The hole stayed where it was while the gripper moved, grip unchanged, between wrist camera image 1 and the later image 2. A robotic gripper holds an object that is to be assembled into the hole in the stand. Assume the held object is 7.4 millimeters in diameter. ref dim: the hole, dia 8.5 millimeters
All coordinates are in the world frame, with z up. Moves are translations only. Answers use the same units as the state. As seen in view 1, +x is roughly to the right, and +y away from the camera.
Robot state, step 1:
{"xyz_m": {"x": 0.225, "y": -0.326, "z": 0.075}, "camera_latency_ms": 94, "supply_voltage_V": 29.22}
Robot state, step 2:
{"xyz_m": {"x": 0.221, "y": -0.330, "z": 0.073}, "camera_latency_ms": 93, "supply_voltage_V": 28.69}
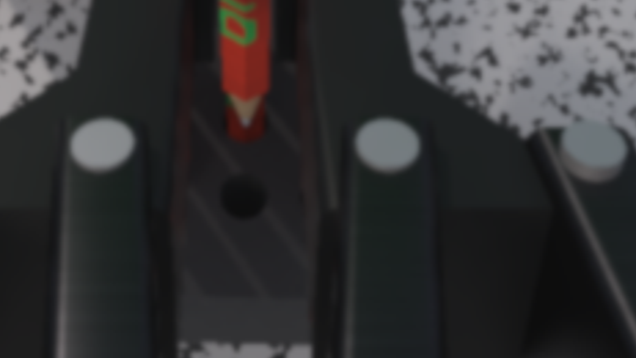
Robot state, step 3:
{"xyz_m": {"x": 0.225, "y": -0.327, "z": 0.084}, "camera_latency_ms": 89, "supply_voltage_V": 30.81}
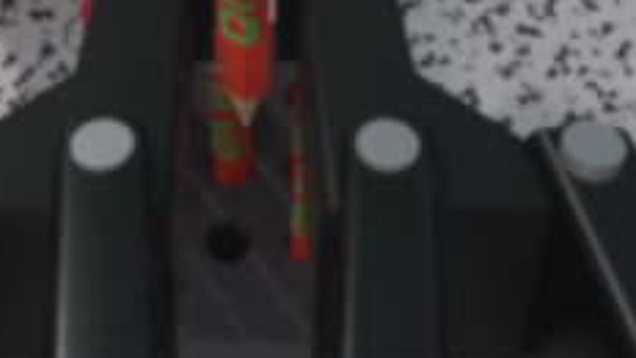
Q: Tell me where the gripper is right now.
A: {"x": 0.225, "y": -0.327, "z": 0.084}
